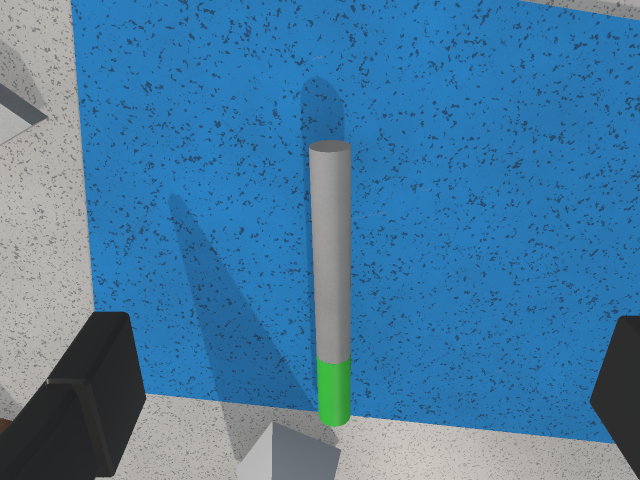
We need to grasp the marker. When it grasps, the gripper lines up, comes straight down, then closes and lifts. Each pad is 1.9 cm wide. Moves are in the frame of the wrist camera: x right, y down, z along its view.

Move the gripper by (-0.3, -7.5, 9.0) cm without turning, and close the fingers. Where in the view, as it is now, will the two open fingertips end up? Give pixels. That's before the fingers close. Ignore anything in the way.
(218, 95) and (454, 97)

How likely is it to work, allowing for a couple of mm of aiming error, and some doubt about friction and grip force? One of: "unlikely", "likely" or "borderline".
unlikely

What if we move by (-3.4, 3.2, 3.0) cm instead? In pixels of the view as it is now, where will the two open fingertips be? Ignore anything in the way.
(45, 456) and (395, 458)

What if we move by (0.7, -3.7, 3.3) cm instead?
(213, 181) and (555, 184)
